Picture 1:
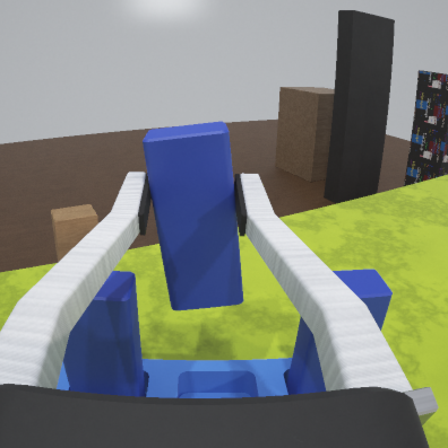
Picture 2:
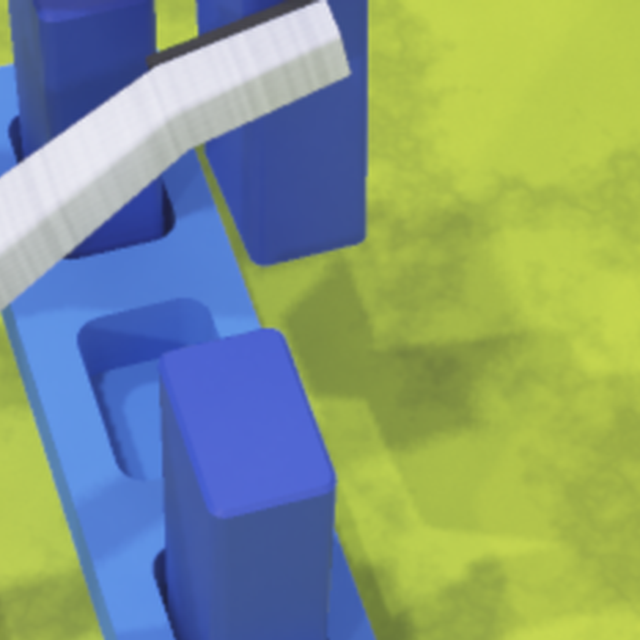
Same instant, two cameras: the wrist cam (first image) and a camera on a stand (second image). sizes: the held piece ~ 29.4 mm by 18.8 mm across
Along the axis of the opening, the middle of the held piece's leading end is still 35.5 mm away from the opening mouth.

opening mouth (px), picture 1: [217, 390]
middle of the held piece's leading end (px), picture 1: [207, 295]
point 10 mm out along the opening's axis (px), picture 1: [218, 374]
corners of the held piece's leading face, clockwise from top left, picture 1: [174, 287], [238, 281], [242, 304], [173, 311]
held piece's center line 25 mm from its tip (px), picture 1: [200, 244]
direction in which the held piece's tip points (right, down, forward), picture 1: [0.11, 0.94, 0.31]
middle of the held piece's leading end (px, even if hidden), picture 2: [284, 195]
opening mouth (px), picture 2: [164, 387]
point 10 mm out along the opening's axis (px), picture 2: [163, 351]
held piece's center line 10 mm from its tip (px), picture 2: [283, 146]
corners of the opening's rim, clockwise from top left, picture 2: [70, 323], [203, 292], [261, 453], [123, 486]
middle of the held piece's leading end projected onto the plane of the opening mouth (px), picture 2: [280, 334]
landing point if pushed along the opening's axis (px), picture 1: [205, 356]
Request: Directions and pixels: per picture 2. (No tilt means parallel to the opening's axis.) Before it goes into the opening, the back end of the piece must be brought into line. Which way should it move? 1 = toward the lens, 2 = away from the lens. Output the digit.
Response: 1
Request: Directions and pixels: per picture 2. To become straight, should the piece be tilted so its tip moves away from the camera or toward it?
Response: It should be tilted so its tip moves away from the camera.
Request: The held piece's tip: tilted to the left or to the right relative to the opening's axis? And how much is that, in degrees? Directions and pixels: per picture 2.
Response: 2° right
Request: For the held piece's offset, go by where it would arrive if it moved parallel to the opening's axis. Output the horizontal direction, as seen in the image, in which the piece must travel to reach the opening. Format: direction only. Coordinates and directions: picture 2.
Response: left
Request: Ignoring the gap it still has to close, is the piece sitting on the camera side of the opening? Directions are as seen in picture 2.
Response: No
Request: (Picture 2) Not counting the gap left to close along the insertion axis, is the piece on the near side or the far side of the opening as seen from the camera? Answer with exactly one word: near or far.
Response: far
